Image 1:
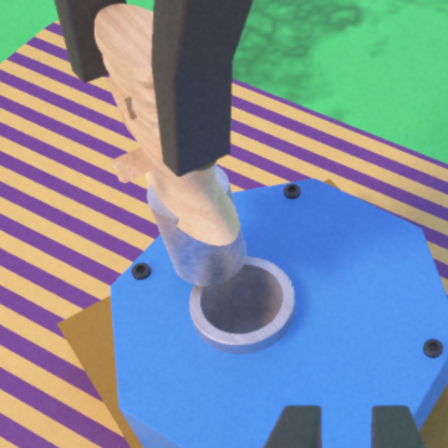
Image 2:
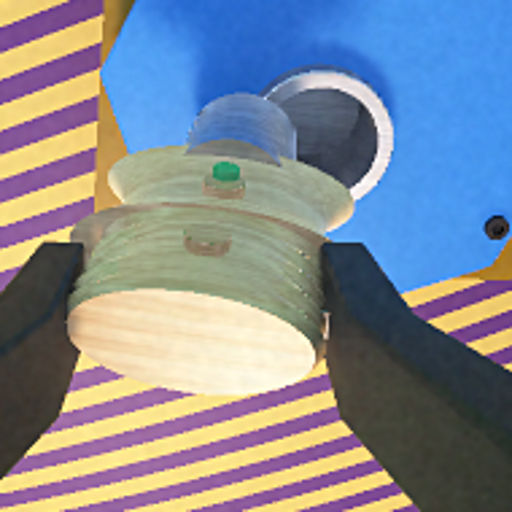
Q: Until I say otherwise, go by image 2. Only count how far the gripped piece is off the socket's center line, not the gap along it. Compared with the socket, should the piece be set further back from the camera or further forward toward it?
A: Further back
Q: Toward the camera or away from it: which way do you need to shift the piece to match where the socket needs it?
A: Away
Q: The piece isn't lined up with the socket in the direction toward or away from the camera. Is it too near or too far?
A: Too near
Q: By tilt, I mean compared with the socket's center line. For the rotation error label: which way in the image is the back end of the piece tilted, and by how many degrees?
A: Left, 7°
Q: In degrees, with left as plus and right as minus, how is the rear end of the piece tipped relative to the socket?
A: +7°
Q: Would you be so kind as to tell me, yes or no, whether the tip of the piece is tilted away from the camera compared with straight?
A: Yes
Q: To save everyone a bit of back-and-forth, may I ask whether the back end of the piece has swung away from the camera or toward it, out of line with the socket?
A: Toward
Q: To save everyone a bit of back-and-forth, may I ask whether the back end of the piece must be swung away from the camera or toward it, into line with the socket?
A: Away
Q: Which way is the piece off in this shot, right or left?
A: It's off to the left.
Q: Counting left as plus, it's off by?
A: 15.4 mm
